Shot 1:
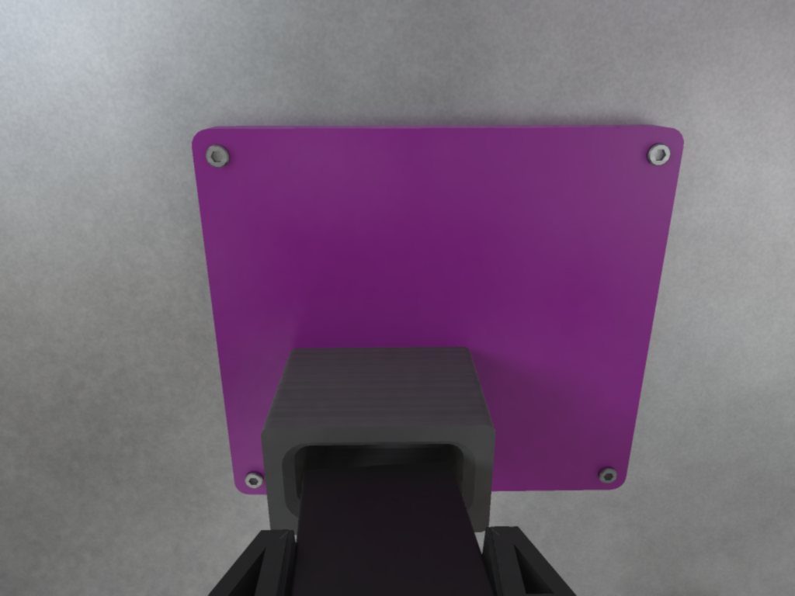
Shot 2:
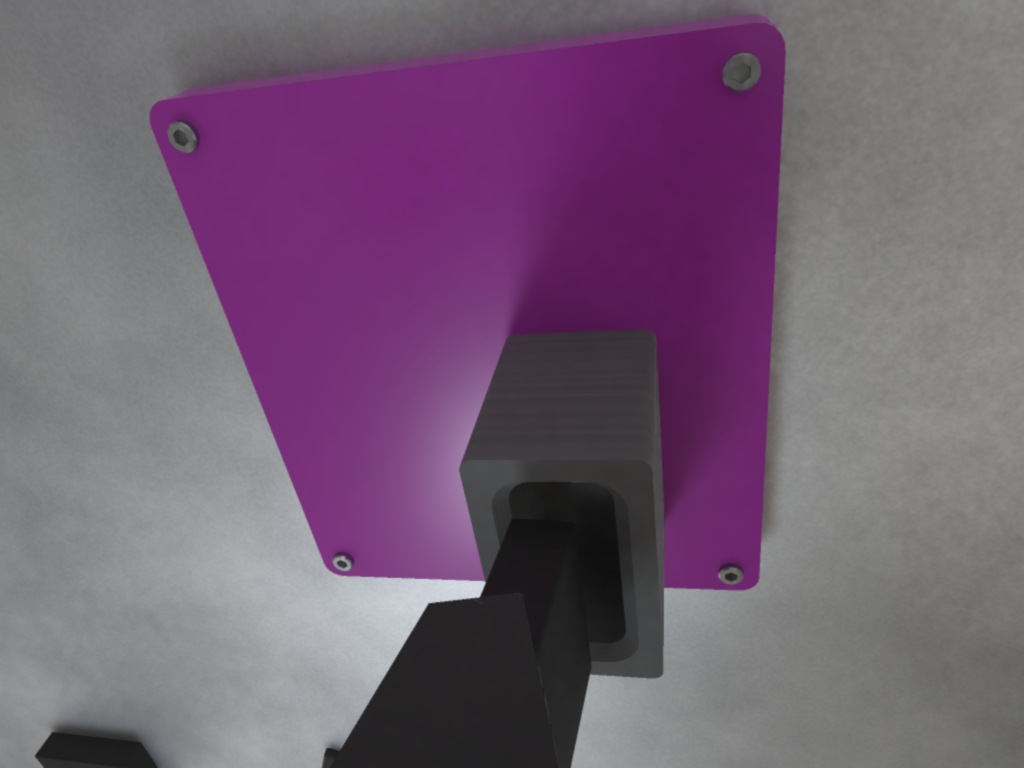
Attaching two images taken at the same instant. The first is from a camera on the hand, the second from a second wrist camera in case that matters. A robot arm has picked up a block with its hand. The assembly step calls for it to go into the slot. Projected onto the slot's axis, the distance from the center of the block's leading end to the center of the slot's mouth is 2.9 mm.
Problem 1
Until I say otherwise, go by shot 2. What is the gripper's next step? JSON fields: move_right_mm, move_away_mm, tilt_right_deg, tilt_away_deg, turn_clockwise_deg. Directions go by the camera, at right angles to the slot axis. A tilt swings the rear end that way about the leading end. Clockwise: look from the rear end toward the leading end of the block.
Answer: {"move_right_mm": 1.8, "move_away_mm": -0.5, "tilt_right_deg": 5, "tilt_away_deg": 4, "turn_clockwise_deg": 0}
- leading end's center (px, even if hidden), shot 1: (378, 484)
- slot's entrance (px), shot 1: (379, 482)
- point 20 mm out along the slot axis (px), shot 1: (377, 564)
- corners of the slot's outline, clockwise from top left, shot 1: (291, 452), (465, 449), (462, 511), (296, 513)
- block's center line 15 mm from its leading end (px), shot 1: (384, 539)
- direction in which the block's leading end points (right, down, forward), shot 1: [-0.10, -0.29, 0.95]
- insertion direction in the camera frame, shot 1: [-0.02, -0.36, 0.93]
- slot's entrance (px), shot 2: (568, 578)
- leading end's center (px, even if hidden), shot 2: (553, 594)
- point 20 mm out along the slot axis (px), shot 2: (550, 704)
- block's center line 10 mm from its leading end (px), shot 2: (537, 649)
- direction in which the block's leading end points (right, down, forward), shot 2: [0.26, -0.48, 0.84]
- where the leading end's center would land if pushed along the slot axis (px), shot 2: (556, 579)
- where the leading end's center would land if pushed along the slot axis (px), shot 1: (378, 474)
